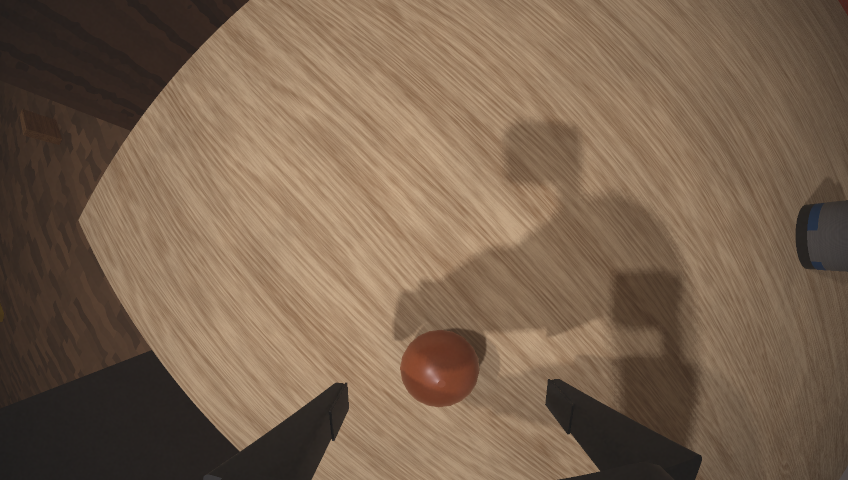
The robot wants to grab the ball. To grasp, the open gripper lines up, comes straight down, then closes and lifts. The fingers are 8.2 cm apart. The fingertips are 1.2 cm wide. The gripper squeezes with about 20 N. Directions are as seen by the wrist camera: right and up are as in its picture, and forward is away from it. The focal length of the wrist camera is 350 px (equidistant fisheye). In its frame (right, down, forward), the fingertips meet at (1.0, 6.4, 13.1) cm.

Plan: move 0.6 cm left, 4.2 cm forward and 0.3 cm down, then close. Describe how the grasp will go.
It's held firmly, and lifts cleanly.

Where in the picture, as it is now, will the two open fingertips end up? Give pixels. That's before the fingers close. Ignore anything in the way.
(353, 366) and (509, 365)

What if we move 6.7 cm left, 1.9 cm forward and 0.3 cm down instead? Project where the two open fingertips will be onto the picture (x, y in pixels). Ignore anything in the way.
(229, 370) and (388, 385)

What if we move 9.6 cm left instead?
(165, 369) and (315, 393)
